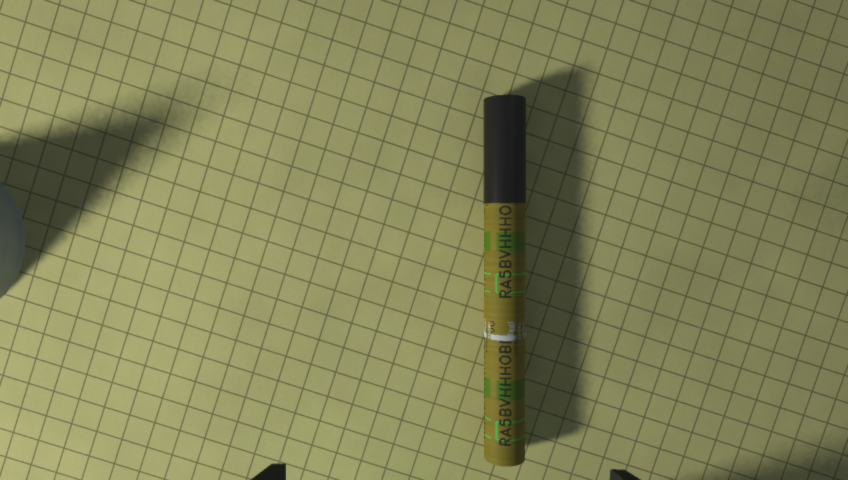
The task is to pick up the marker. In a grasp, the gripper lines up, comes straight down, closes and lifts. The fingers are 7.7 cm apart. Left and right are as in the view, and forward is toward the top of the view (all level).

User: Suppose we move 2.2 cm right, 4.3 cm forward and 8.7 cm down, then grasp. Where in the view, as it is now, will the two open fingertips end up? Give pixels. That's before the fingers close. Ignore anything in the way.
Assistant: [391, 263] and [587, 268]

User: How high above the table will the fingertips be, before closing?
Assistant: 0.6 cm

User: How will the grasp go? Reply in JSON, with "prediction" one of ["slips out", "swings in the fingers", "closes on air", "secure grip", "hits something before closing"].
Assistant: {"prediction": "secure grip"}

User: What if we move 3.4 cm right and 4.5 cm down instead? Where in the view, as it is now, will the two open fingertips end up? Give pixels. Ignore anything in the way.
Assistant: [424, 409] and [663, 414]
